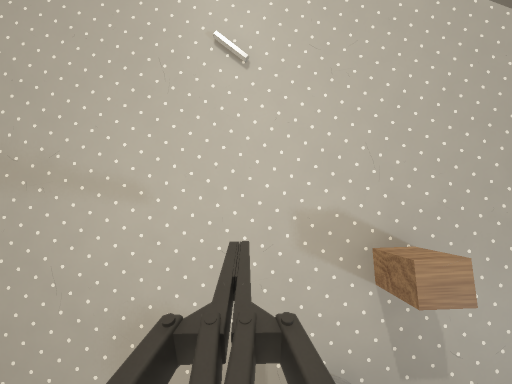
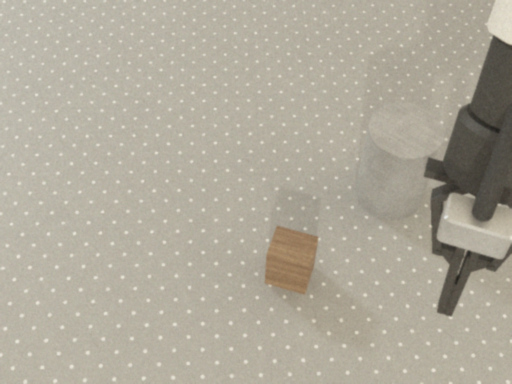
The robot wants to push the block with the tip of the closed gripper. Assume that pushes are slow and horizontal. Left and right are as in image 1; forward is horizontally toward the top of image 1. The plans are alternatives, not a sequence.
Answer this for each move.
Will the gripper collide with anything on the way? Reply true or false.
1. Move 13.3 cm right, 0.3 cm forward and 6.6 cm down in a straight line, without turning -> true
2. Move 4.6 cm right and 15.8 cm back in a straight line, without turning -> true
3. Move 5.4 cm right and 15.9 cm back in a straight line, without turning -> true
